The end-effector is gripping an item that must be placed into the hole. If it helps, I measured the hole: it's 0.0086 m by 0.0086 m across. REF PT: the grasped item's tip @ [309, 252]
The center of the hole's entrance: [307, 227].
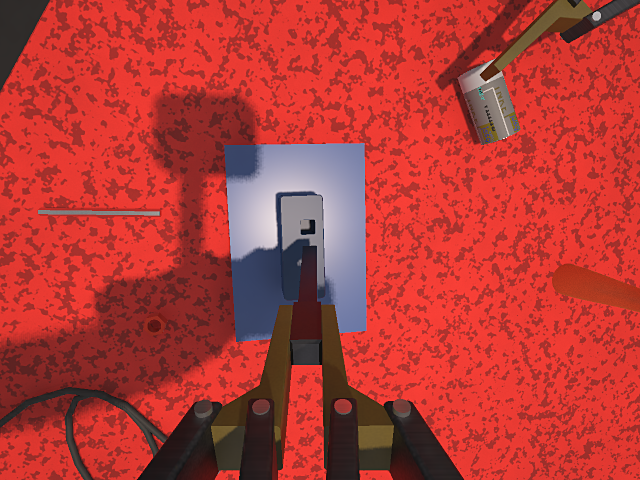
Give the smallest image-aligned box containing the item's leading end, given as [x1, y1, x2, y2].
[302, 245, 317, 258]
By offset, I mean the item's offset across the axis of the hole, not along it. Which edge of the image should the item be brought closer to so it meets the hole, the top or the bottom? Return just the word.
top
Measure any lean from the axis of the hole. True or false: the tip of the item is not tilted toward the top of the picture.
False
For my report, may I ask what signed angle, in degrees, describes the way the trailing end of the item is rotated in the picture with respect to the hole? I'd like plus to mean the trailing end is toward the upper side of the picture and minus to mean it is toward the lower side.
-15°
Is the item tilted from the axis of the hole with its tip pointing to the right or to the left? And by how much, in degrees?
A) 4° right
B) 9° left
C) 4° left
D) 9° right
D
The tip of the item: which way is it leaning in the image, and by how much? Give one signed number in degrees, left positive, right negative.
-9°
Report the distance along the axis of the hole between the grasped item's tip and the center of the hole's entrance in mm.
Hard to tell from nearly end-on: about 0 to 20 mm. A look from the side would help.
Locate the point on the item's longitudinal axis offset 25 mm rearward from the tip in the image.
[309, 273]
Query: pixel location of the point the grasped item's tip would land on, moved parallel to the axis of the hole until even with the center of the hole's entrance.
[306, 247]
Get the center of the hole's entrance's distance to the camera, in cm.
22.1 cm
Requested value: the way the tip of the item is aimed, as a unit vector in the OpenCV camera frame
[0.01, -0.39, 0.92]
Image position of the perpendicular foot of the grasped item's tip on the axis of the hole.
[311, 230]
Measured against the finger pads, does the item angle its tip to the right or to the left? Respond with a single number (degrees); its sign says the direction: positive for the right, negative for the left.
0
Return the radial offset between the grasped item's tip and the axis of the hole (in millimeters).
12
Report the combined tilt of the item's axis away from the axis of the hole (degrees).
18
